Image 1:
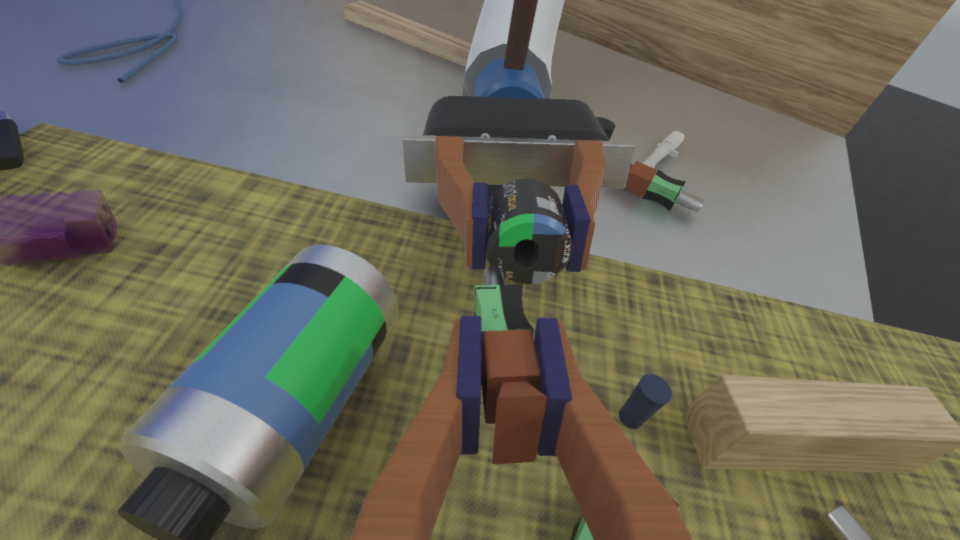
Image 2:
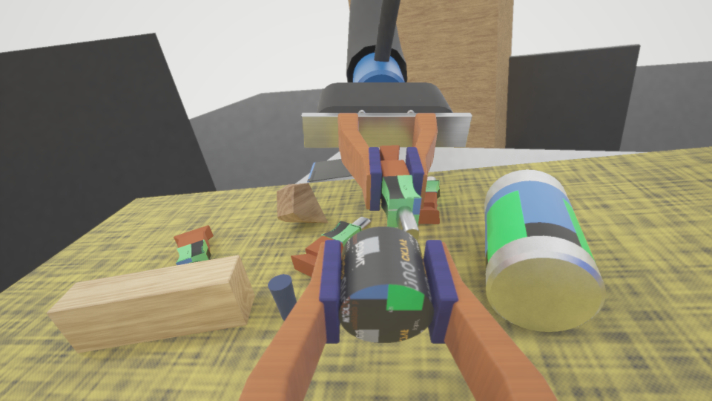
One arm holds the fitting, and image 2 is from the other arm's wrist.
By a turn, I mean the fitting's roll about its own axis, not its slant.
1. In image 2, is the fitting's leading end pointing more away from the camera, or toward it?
toward

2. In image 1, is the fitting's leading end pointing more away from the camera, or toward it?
away

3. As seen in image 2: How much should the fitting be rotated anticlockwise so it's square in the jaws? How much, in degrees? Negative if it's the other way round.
0
